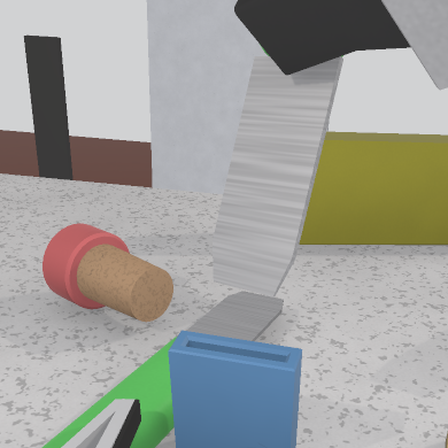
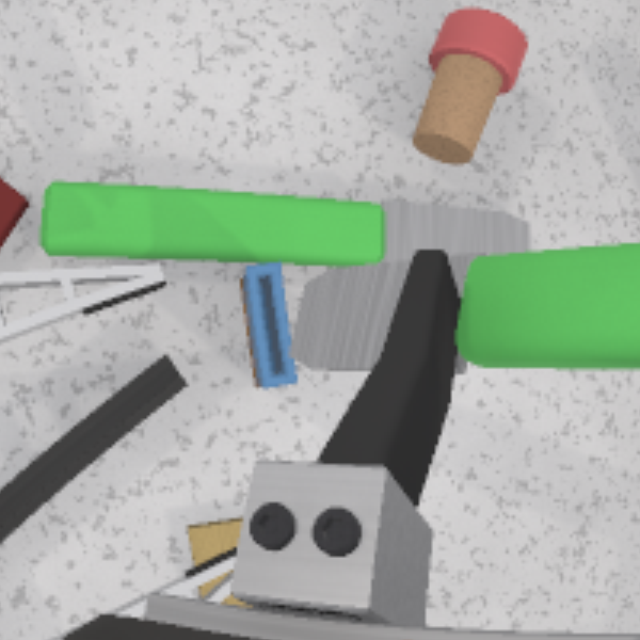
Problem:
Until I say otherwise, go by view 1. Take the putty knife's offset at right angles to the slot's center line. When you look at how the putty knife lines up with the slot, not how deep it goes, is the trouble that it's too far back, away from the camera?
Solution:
Yes
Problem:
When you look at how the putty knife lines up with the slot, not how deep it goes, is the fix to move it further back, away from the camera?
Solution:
No
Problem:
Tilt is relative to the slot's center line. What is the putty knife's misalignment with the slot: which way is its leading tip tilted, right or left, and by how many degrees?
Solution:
Left, 13 degrees
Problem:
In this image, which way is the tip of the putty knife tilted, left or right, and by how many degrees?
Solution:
Left, 13 degrees
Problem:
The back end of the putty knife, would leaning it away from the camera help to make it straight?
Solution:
No
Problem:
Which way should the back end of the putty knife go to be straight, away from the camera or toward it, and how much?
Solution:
Toward the camera, 29 degrees.
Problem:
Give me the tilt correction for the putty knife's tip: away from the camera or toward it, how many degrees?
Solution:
Away from the camera, 29°
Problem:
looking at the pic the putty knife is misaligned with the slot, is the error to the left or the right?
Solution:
to the right
